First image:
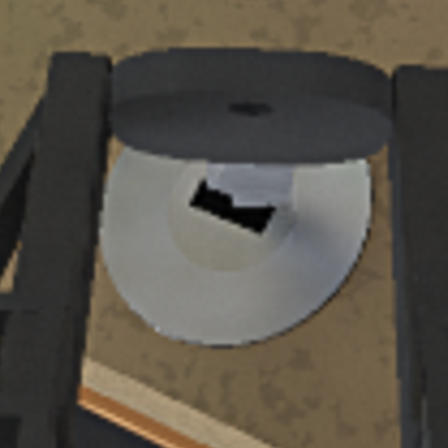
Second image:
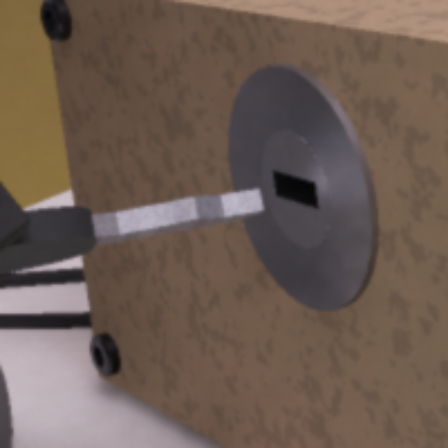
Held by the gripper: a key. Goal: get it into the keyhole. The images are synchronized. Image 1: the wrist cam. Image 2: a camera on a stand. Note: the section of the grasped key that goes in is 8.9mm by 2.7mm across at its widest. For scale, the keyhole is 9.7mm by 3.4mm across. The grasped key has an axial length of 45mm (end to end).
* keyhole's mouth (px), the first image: x=232, y=206
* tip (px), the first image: x=246, y=194
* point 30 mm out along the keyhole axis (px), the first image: x=136, y=94
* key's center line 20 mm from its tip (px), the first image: x=248, y=147
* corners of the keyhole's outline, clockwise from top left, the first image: x=202, y=178, x=276, y=208, x=262, y=236, x=188, y=205
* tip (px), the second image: x=259, y=201
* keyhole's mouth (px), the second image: x=295, y=189
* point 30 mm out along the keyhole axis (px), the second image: x=79, y=252
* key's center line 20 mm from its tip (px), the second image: x=100, y=228
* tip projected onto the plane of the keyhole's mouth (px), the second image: x=284, y=194
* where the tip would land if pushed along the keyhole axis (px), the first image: x=256, y=206

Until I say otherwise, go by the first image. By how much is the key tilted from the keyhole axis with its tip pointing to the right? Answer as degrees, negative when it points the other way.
-17

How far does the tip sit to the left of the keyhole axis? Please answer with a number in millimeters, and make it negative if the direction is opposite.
-2.8

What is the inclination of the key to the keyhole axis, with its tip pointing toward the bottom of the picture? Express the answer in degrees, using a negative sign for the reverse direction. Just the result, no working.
-9

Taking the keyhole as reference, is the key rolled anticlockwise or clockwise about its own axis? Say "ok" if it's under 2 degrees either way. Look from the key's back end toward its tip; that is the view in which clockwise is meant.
anticlockwise

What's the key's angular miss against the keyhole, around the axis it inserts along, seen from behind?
24 degrees counterclockwise
